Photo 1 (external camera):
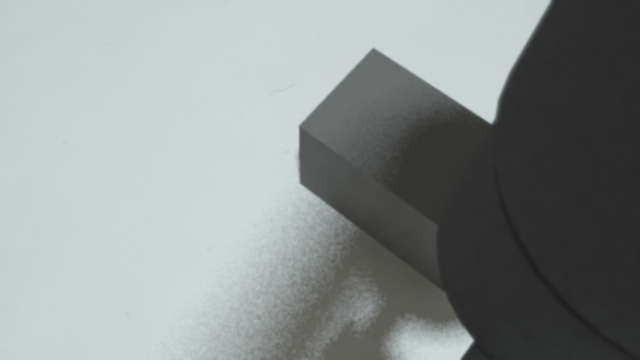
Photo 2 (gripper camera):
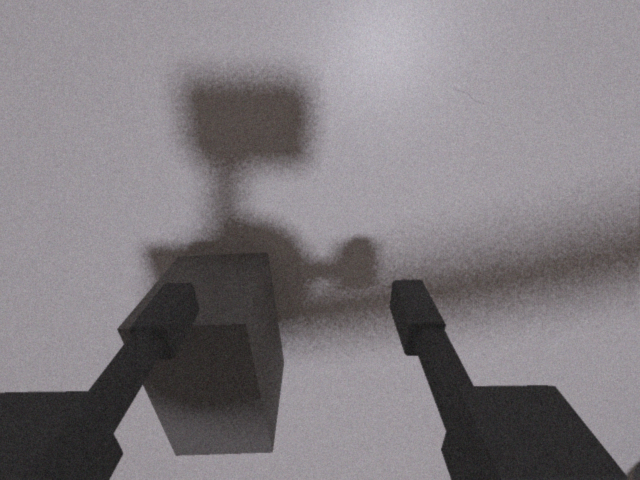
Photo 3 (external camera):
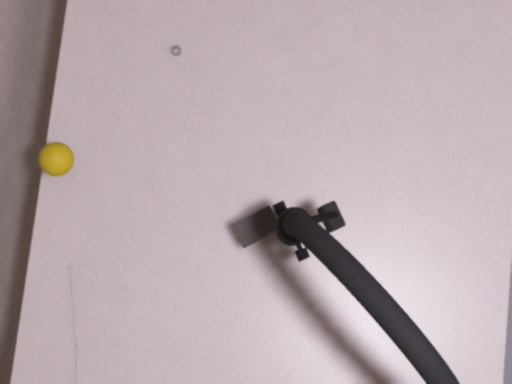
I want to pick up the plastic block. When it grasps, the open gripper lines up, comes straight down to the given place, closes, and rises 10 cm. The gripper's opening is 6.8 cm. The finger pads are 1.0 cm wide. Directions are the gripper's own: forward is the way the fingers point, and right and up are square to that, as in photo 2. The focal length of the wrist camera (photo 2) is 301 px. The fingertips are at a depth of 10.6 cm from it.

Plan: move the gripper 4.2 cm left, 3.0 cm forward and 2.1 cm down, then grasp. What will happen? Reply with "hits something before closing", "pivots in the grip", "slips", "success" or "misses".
success

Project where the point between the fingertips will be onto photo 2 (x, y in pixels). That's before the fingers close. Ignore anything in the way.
(212, 294)

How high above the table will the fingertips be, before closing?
2.1 cm
